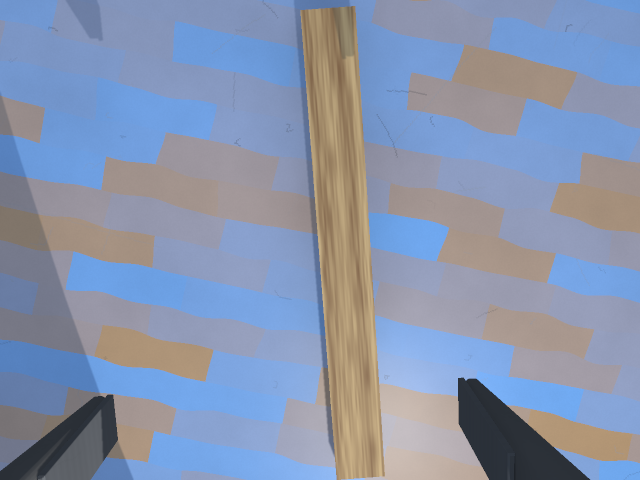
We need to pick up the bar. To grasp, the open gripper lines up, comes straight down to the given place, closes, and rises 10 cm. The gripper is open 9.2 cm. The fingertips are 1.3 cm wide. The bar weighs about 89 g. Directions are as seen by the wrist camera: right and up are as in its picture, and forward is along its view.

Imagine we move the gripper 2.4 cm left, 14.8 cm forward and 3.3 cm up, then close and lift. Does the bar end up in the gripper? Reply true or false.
false
